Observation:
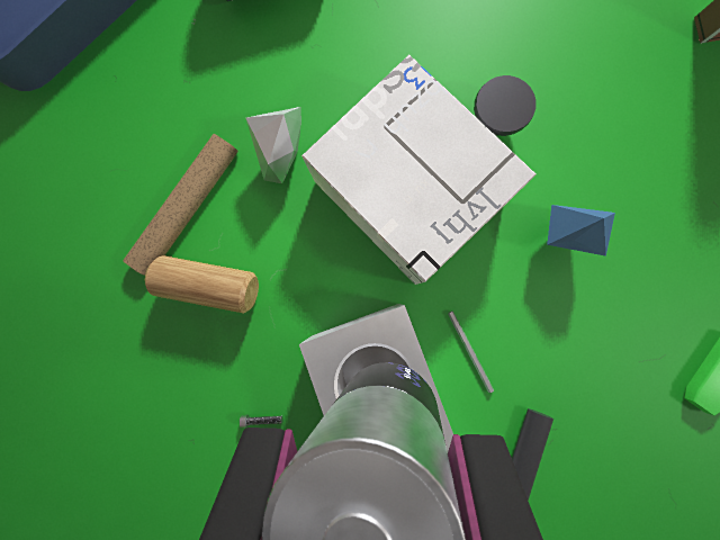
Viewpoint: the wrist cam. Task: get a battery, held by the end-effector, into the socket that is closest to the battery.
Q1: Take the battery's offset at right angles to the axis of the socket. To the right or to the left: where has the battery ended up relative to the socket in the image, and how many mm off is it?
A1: To the right, 4.4 mm
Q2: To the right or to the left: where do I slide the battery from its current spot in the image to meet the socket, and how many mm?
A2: To the left, 4.4 mm
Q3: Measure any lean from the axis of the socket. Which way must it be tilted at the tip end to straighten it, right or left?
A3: left
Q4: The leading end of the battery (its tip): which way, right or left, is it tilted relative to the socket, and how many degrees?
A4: Right, 7°
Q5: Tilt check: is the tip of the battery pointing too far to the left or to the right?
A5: right
